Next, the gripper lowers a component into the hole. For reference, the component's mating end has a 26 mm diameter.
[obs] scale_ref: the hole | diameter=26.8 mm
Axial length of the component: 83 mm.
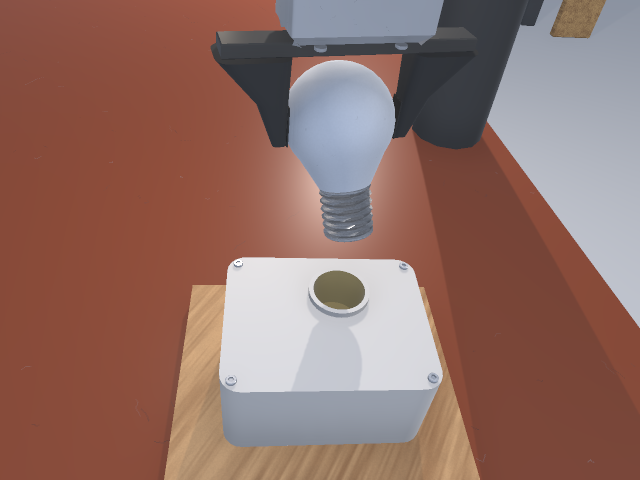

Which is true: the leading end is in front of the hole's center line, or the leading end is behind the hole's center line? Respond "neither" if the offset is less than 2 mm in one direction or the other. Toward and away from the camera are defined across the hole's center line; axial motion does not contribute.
Behind

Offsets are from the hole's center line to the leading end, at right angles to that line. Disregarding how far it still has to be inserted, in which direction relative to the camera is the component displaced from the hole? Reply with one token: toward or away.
away

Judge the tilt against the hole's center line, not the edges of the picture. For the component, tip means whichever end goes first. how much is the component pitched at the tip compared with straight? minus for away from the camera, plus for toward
+17.2°

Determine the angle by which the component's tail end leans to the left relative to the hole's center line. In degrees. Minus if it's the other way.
13.9

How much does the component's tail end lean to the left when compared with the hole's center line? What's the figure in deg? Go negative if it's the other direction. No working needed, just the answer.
13.9
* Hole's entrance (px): [339, 289]
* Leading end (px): [348, 232]
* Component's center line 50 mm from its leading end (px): [340, 135]
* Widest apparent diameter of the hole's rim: 52 px
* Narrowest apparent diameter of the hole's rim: 38 px
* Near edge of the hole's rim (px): [335, 309]
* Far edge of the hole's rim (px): [342, 271]
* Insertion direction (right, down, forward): [-0.09, 0.73, 0.68]
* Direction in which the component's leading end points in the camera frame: [0.10, 0.91, 0.40]
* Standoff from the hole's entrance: 23.9 mm
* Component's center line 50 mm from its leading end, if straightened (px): [363, 148]
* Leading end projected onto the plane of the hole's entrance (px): [342, 265]
